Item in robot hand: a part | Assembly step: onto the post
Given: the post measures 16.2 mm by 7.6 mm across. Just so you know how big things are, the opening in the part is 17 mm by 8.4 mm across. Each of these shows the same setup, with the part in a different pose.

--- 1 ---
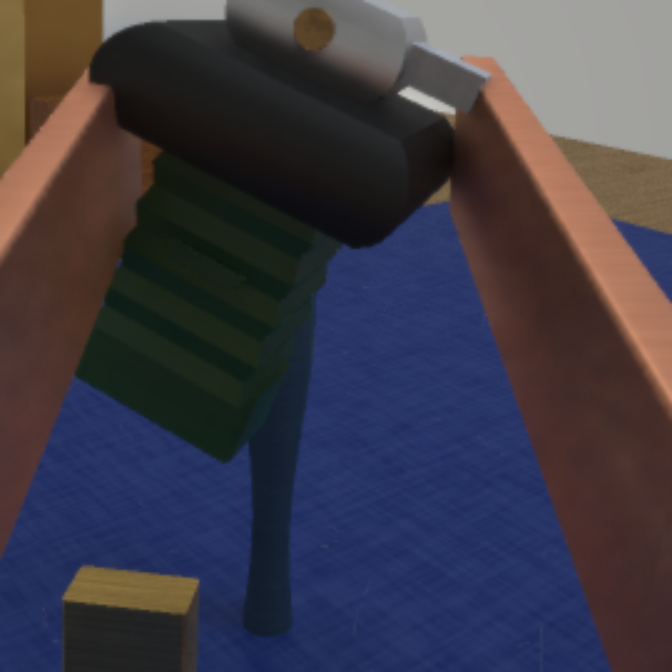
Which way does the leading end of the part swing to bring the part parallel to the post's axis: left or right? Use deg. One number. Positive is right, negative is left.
20
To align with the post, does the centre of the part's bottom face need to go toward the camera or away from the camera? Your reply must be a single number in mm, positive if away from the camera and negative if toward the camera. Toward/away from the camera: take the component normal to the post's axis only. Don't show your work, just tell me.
0.9
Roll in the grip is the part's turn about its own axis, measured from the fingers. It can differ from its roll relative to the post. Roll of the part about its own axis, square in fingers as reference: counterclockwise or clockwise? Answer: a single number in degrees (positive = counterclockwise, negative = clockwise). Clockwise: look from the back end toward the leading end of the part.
-19
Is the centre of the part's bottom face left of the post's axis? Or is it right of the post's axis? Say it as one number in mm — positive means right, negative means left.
4.5
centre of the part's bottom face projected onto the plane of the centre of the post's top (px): (167, 591)
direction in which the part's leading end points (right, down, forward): [-0.39, 0.89, 0.22]

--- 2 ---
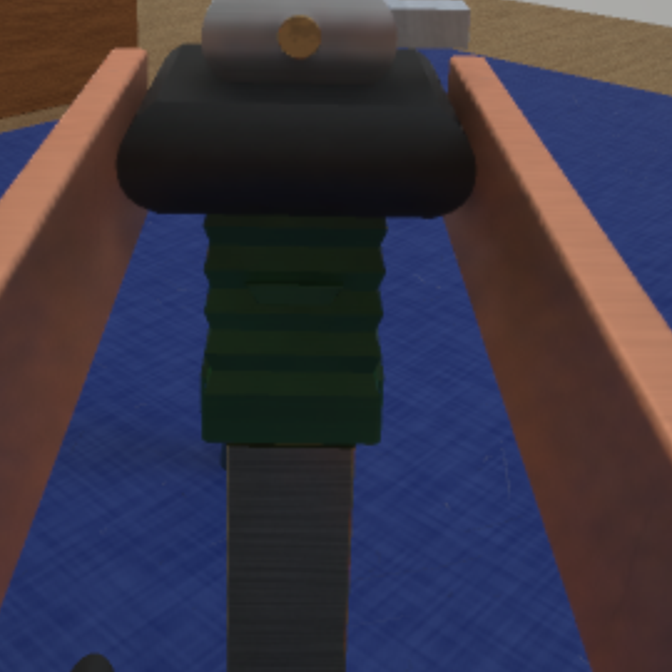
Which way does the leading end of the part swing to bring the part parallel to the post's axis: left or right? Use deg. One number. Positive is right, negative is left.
0
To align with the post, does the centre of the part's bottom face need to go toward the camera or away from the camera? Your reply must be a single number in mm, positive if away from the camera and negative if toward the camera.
0.0
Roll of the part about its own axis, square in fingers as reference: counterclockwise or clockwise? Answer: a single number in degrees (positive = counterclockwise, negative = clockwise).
0
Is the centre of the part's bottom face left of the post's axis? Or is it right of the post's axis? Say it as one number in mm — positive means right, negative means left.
0.0
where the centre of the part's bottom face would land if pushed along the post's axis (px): (291, 430)
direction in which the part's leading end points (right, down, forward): [-0.03, 0.95, 0.31]

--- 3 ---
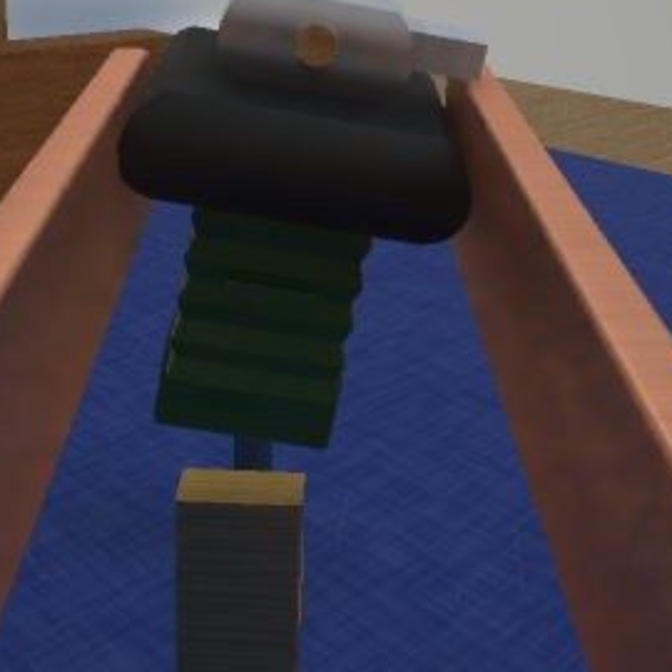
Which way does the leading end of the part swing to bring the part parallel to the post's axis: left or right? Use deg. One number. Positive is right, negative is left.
9
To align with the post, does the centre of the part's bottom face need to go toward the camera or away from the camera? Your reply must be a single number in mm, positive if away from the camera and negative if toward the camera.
-1.6
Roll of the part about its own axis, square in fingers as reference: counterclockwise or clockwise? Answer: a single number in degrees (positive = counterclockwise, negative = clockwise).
-1
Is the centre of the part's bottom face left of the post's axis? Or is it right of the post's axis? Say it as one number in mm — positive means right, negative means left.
0.1
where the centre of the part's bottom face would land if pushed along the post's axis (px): (242, 479)
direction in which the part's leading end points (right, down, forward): [-0.19, 0.92, 0.34]

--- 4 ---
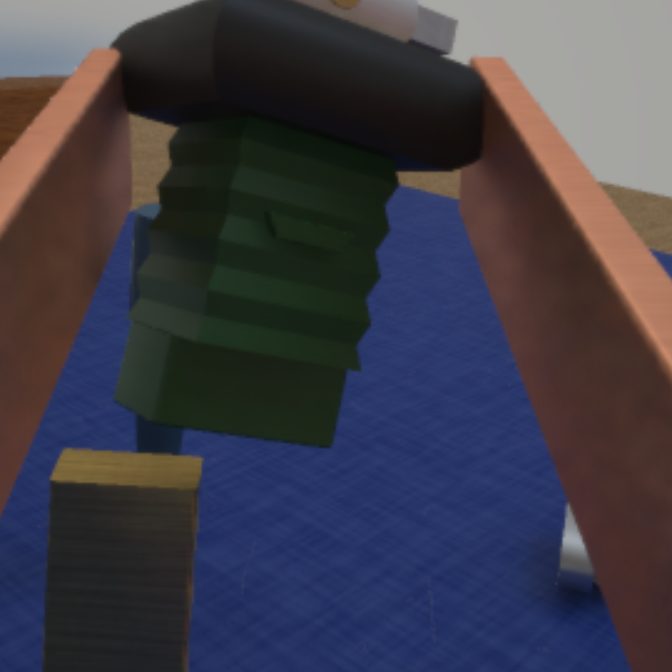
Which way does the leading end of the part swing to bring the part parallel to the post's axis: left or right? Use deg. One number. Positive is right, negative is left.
9
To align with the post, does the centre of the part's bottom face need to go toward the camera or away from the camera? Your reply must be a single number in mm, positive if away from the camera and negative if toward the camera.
1.8
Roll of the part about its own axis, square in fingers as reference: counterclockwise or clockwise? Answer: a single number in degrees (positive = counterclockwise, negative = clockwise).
29
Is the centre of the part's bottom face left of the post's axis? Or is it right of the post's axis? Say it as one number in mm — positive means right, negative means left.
10.1
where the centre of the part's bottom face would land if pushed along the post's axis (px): (218, 478)
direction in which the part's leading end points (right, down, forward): [-0.21, 0.97, -0.16]

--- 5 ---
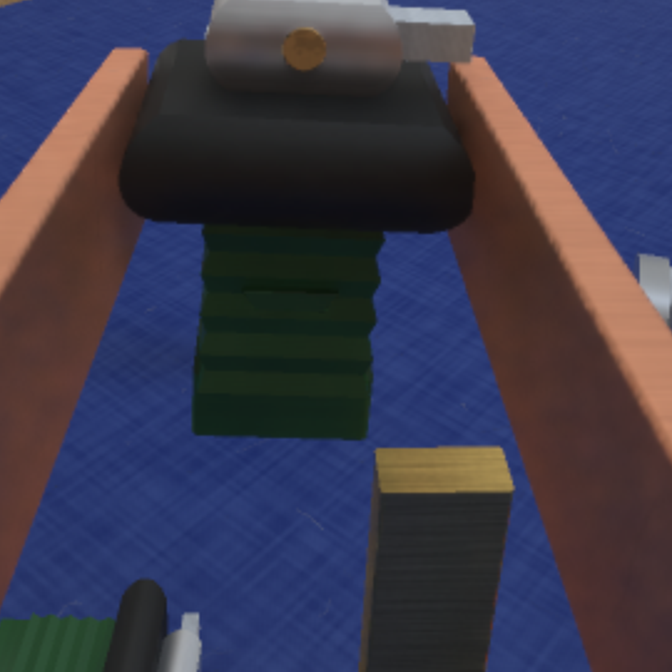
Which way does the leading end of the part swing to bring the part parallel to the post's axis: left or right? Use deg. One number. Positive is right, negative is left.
1
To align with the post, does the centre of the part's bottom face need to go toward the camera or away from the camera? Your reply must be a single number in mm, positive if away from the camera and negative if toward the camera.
-7.9
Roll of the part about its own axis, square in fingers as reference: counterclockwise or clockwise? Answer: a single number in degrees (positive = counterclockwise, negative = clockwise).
1
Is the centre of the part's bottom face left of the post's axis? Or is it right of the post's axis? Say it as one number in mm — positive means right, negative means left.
-21.1
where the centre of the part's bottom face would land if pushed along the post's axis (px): (279, 411)
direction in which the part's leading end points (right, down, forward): [-0.07, 0.93, 0.37]

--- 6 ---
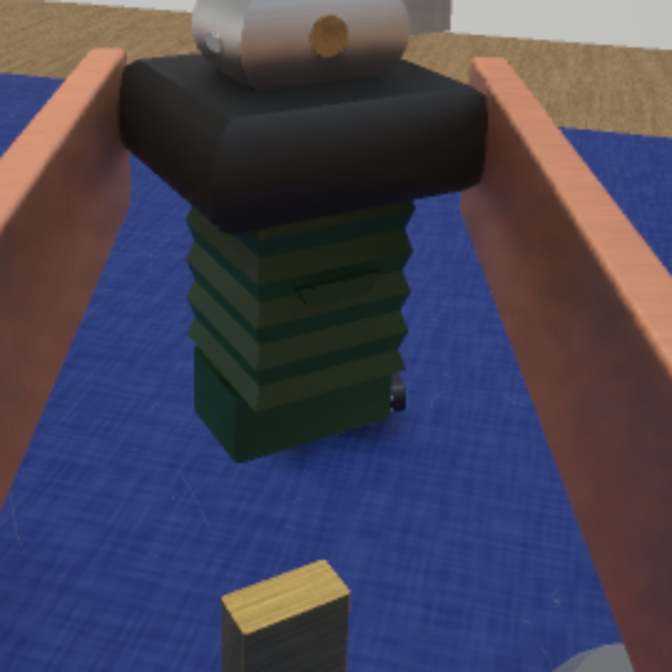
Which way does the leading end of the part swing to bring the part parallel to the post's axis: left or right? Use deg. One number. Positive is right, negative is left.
0
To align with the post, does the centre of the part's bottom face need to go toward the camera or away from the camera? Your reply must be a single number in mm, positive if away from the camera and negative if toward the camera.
-0.3
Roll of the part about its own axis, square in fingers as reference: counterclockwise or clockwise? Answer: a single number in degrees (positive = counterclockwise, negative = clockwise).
28
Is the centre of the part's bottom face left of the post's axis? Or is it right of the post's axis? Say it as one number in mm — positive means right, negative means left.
0.3
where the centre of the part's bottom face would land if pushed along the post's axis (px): (288, 593)
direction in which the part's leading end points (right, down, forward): [-0.03, 0.95, 0.31]

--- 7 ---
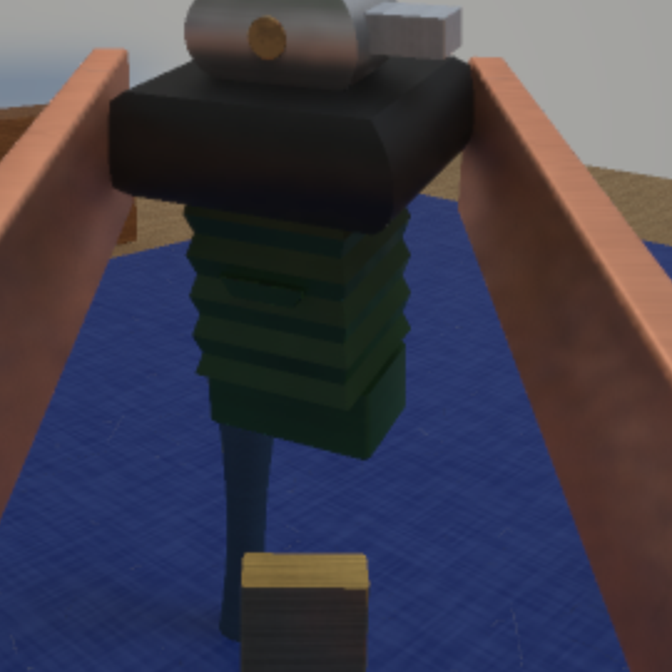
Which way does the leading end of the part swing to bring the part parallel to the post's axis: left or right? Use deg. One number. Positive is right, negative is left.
-3
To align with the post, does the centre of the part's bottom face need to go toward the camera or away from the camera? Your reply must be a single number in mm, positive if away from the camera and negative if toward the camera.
-2.7
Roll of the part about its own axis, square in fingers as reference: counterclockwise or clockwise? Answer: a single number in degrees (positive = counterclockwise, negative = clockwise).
-26
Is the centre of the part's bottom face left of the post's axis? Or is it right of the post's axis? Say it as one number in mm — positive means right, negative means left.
0.0
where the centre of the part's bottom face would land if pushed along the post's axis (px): (305, 558)
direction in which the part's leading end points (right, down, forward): [0.03, 0.95, 0.32]
